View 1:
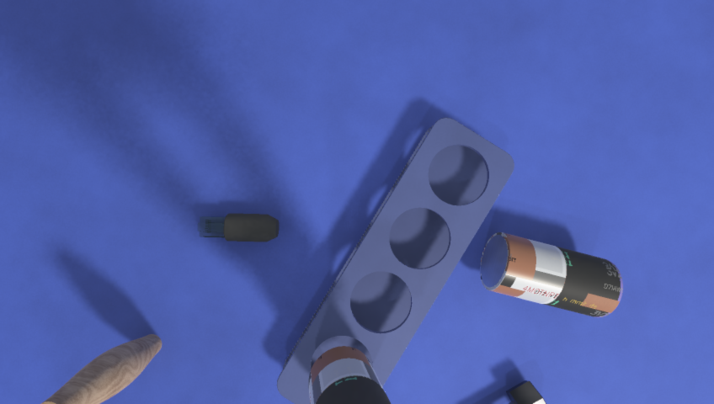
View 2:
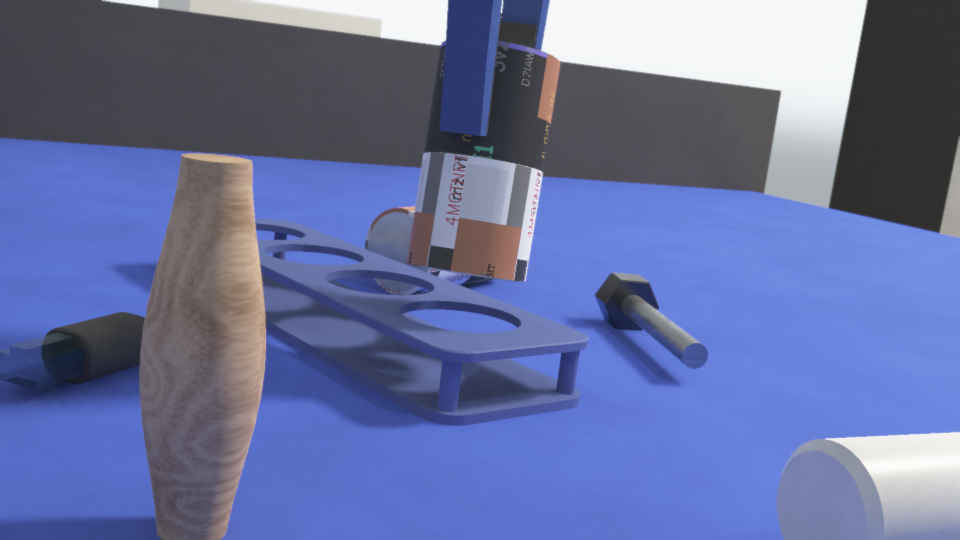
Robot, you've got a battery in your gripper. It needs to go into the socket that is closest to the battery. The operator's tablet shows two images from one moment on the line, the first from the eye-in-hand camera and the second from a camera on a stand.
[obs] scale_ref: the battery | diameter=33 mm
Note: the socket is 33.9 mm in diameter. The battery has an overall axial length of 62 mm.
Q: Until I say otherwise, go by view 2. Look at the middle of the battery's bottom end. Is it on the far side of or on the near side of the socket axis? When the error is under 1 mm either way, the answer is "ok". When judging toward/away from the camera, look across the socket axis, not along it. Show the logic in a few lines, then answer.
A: View 2: tip at (465, 273), socket at (460, 315)
View 1: tip at (341, 378), socket at (341, 366)
Let g be the gap along the axis, d the offset away from view 2's camera, and s the offset to the right in view 2
s ≈ 0.0 mm
In view 2 it looks 11.7 mm out along the axis: 0.97 g + 0.23 d = 11.7
In view 1 it looks 0.1 mm across the axis (right is positive): 0.92 d + 0.39 s = 0.1
Solving: g = 12.0 mm, d = 0.1 mm
Final answer: ok
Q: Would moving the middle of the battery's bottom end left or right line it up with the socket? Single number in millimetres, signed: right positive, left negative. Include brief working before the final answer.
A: Tip at (465, 273), socket at (460, 315)
Gap along the axis ≈ 12.0 mm
Pushed straight in, it lands at (460, 315)
Its miss has a component of 0.1 px right
Scale that way ≈ 3.62 px/mm
Offset = 0.1 / 3.62 = 0.0 mm
Final answer: 0.0
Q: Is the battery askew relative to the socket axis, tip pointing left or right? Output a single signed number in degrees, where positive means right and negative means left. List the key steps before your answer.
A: Tip at (465, 273)
50 mm back along its center line: (494, 92)
If it were straight, that would be at (487, 89)
The difference has a component of 7.8 px right
At about 3.72 px/mm, that's 7.8 / 3.72 = 2.1 mm
Its tail end leans asin(2.1 / 50) = 2° that way, so its tip points left
Final answer: -2
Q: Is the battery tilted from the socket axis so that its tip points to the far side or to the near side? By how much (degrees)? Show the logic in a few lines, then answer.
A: If it were straight, the battery would be seen about 79° from end-on
It's seen about 89° from end-on
Its tail end leans 89 - 79 = 10° to the far side, so its tip points to the near side
Final answer: 10° to the near side
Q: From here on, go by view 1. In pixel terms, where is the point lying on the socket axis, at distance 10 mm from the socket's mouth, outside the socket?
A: (341, 376)
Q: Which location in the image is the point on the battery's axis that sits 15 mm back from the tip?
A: (346, 395)
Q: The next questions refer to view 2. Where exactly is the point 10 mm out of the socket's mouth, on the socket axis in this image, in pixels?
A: (464, 280)
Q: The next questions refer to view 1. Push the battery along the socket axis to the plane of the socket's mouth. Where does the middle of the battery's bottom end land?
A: (341, 366)
